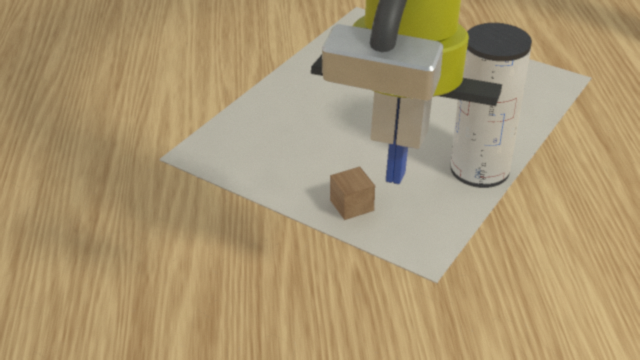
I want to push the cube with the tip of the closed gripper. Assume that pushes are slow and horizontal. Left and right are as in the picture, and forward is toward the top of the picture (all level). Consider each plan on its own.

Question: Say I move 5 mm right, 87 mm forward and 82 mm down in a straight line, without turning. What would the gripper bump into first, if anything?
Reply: Nothing

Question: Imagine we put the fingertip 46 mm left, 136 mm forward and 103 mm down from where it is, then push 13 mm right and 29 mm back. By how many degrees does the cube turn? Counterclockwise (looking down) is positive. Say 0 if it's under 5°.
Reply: 43

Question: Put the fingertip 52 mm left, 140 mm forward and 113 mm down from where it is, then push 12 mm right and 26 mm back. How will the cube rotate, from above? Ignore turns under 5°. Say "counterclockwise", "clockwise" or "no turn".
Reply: counterclockwise

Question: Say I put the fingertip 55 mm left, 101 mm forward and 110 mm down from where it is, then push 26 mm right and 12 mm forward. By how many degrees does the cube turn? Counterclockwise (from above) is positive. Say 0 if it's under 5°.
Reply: -44

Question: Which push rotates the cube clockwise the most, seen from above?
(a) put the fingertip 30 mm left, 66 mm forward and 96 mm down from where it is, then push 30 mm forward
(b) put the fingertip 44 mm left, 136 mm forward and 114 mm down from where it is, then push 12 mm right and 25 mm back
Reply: (a)
